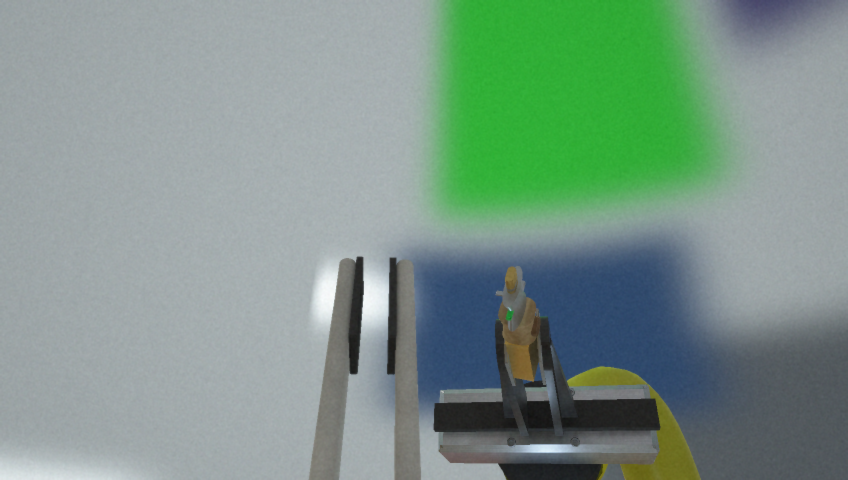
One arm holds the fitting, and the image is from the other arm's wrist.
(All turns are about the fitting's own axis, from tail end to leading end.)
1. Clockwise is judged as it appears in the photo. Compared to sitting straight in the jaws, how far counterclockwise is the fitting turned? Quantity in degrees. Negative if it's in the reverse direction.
-14.4
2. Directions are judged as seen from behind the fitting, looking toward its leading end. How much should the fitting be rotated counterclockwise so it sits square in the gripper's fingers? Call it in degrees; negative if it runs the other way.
-14.4
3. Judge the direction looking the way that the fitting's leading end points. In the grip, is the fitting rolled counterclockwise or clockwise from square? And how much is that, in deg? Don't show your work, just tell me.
14.4° counterclockwise
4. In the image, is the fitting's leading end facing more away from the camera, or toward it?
toward
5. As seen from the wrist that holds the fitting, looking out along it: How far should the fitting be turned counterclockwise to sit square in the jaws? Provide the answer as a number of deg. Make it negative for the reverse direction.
-14.4
